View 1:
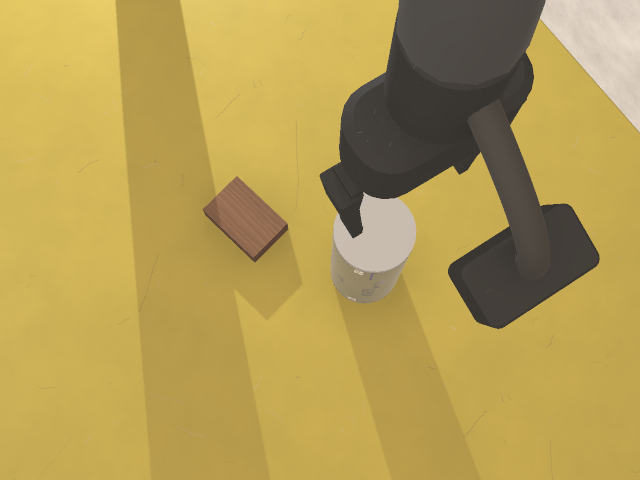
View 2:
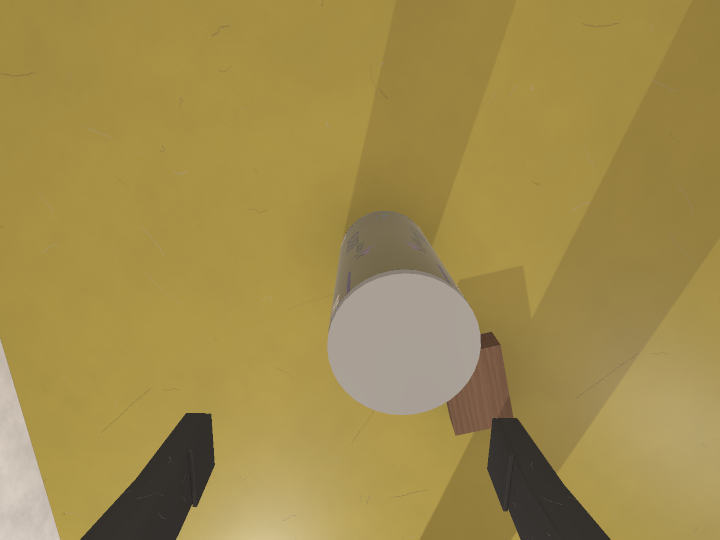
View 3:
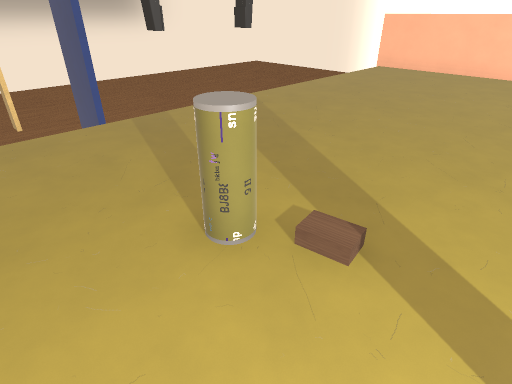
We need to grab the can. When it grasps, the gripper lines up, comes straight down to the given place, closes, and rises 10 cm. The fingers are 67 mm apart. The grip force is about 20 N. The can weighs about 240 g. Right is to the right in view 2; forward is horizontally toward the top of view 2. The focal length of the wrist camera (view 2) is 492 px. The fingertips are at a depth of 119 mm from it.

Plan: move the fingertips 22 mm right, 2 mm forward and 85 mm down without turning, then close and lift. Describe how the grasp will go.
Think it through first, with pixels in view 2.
Open fingertips: (324, 310) and (488, 313)
Their height above the table: 101 mm
Way in: clear.
The fingers overlap it by 33 mm from their tips.
Width at the pads: 53 mm
Once gripped, the pads press on it head-on.
Weight: about 240 g
Center of mass: (391, 287), 1 mm horizontally from the middle of where it's gripped
The pads can hold that.
Answer: It's held firmly, and lifts cleanly.
